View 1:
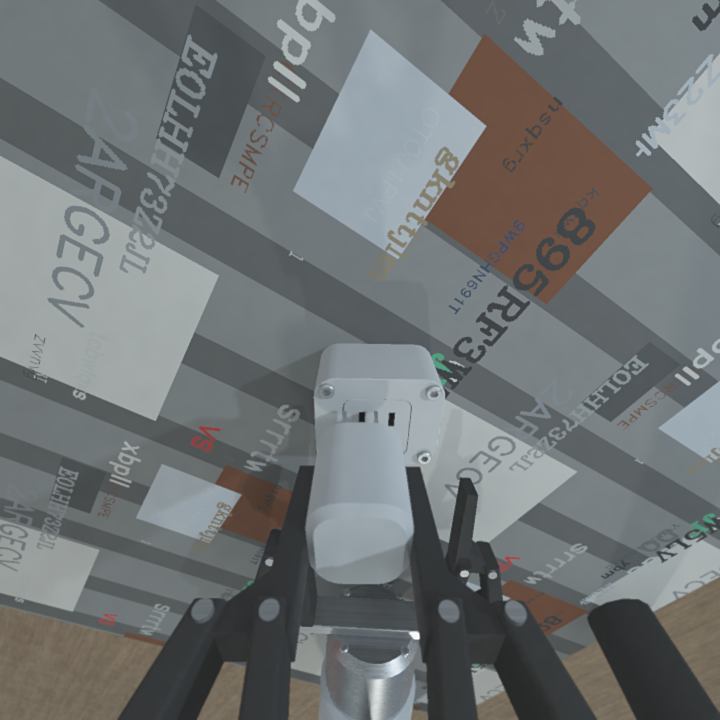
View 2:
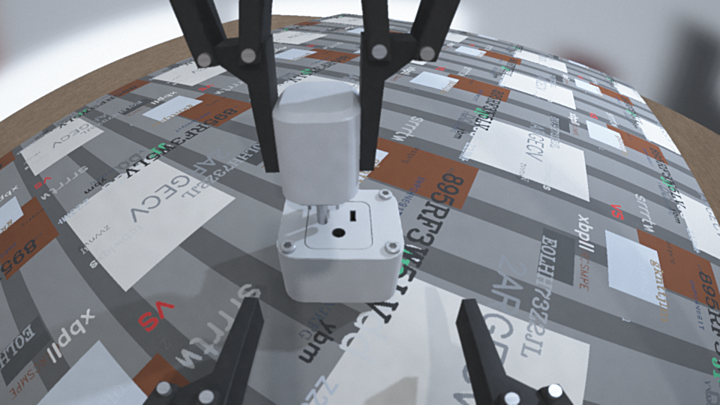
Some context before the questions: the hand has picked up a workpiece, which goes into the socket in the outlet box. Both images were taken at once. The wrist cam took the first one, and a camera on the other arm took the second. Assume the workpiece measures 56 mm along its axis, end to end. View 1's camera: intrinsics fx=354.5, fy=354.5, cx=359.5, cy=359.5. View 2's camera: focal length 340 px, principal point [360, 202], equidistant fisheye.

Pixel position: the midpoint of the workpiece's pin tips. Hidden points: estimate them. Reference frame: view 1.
[360, 426]
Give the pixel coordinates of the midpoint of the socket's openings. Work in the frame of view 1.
[376, 428]
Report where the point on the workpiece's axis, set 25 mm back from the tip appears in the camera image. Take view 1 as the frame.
[359, 470]
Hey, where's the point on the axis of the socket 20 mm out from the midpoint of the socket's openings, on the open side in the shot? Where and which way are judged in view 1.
[378, 462]
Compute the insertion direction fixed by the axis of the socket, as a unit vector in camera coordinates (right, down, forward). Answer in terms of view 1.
[-0.01, -0.48, 0.88]
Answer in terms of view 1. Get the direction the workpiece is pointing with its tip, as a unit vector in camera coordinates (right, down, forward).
[0.01, -0.48, 0.88]
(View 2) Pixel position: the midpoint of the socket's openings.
[338, 223]
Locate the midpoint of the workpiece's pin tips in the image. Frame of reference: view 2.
[323, 213]
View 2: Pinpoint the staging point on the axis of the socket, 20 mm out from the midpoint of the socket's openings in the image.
[338, 187]
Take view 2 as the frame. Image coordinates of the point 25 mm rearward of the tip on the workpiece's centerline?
[320, 166]
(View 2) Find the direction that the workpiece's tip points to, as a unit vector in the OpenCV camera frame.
[-0.02, 0.77, 0.64]
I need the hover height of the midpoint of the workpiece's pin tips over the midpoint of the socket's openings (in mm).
3
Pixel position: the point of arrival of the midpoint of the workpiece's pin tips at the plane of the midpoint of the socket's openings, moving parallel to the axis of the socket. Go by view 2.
[323, 217]
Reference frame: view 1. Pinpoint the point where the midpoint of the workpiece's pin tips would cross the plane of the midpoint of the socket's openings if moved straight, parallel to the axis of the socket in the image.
[360, 421]
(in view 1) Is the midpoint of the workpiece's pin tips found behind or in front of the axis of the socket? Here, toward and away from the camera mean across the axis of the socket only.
In front
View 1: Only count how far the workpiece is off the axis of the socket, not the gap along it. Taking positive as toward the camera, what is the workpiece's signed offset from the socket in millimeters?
+4 mm
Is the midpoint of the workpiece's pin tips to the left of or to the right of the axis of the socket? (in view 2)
Left
